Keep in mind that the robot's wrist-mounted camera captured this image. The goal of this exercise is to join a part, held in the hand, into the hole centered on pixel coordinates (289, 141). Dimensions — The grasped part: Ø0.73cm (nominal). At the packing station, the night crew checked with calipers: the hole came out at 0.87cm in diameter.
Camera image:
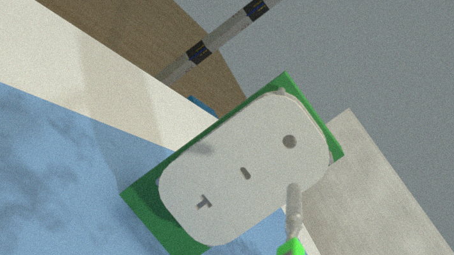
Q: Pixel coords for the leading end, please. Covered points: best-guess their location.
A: (293, 189)
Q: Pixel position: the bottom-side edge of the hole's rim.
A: (289, 149)
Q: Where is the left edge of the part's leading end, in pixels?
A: (288, 189)
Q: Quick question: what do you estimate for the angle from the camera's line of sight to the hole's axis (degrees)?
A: 12.9°
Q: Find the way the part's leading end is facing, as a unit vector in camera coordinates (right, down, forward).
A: [0.00, -0.23, 0.97]
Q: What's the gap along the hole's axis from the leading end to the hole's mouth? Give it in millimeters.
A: Can't tell exactly from nearly end-on: probably 33 to 59 mm. A side view would help.
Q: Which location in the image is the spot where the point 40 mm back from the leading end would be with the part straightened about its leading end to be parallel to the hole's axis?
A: (292, 221)
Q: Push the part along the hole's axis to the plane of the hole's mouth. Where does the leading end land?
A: (294, 166)
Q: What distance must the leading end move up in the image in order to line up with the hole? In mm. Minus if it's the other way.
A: 15.0
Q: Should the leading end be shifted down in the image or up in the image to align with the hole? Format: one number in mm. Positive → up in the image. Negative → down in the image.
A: 15.0
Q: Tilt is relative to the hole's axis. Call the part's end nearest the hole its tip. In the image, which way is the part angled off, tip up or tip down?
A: Tip up
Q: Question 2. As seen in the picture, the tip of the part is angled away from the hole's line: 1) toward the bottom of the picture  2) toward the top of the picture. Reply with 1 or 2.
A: 2
